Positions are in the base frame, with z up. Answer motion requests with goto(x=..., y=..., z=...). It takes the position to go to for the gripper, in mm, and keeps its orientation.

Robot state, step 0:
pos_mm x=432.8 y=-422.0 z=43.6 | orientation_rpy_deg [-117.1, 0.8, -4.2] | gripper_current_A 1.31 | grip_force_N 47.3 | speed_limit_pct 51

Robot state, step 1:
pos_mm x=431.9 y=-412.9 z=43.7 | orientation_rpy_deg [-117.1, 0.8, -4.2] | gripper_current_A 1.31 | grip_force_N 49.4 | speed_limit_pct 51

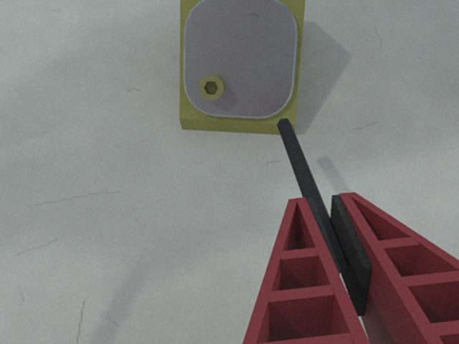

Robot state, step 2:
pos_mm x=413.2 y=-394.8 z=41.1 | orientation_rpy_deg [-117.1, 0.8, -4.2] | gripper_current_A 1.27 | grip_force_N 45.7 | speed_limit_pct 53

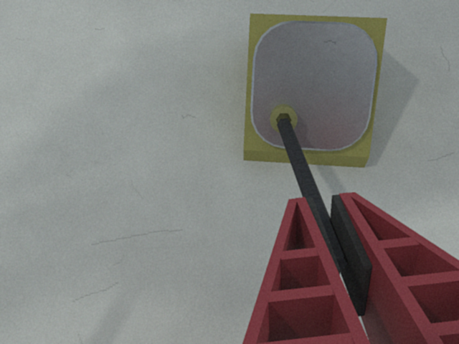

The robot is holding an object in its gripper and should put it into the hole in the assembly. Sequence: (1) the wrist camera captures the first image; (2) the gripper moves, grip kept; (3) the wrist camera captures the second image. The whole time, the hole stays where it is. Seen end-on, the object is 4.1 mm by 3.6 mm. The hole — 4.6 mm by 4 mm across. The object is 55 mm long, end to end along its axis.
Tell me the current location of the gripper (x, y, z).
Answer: x=413.2 y=-394.8 z=41.1
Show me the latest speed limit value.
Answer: 53%
